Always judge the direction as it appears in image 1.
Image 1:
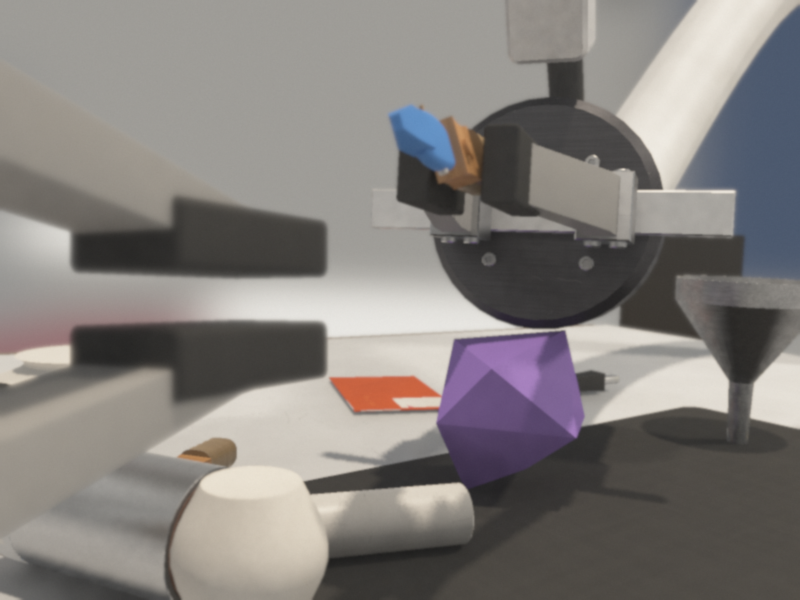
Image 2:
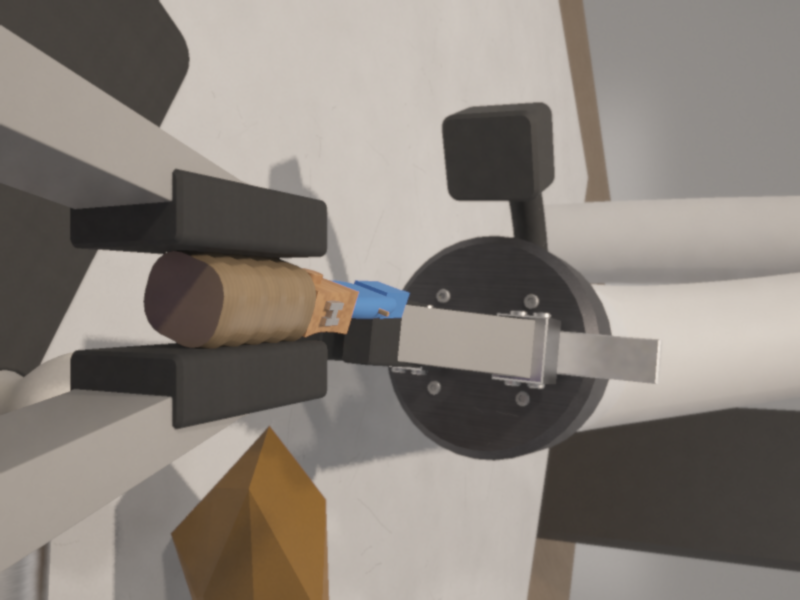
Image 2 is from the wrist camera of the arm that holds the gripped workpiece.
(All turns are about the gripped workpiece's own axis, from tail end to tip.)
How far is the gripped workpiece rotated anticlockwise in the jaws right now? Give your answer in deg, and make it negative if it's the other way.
19
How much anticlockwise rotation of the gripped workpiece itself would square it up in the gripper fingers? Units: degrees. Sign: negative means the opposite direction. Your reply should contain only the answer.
-19
